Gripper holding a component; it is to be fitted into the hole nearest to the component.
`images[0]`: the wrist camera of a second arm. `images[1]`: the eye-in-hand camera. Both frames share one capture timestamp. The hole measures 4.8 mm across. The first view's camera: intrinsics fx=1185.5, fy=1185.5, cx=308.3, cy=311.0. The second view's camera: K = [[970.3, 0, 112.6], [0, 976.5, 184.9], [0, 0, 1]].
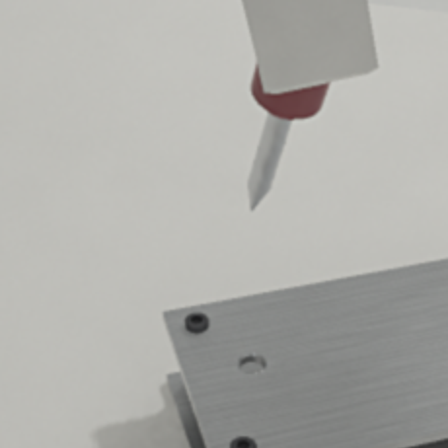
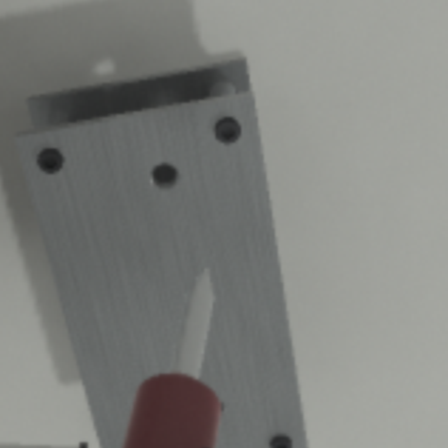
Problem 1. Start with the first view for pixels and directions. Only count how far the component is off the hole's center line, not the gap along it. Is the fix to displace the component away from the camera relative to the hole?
No

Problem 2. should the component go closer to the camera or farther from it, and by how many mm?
closer to the camera, 6.5 mm

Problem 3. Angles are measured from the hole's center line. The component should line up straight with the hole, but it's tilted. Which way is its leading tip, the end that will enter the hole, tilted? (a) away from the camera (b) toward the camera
a

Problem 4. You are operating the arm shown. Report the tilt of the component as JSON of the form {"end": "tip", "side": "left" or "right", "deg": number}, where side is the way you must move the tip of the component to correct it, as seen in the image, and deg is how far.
{"end": "tip", "side": "right", "deg": 11.6}
